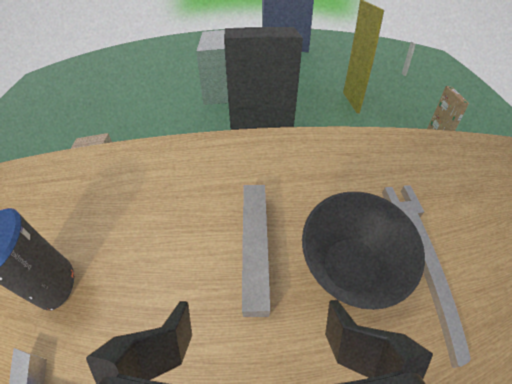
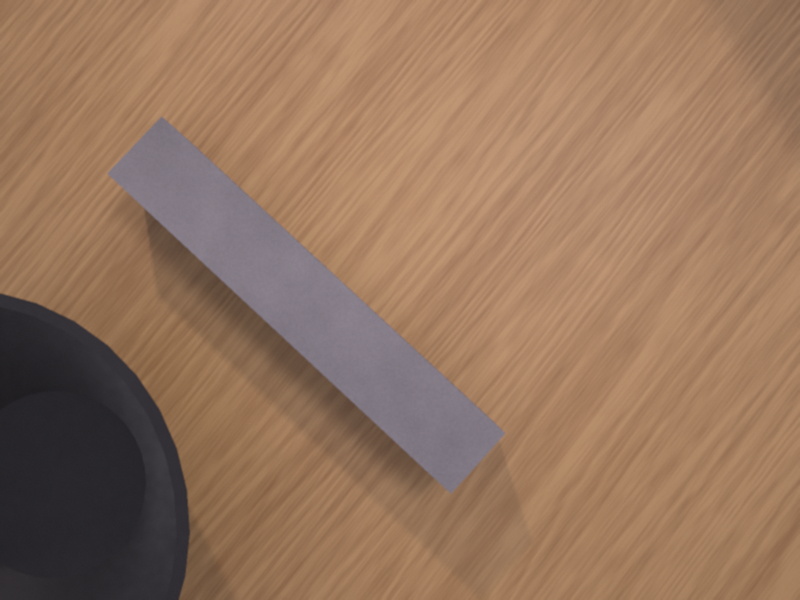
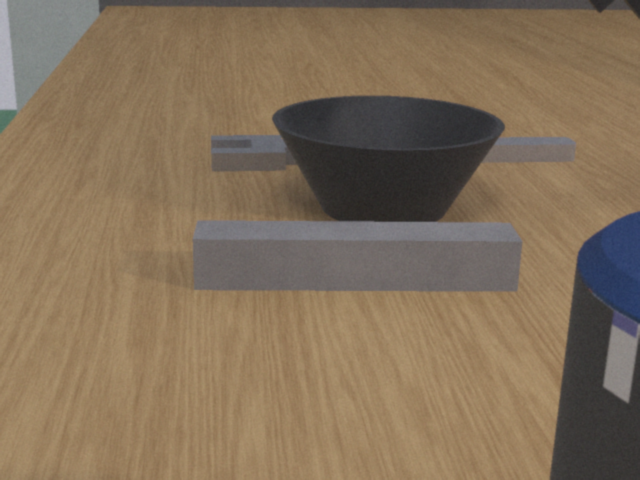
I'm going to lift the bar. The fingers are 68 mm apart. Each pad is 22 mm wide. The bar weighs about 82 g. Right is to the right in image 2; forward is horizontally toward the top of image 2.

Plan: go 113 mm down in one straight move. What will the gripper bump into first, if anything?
Nothing
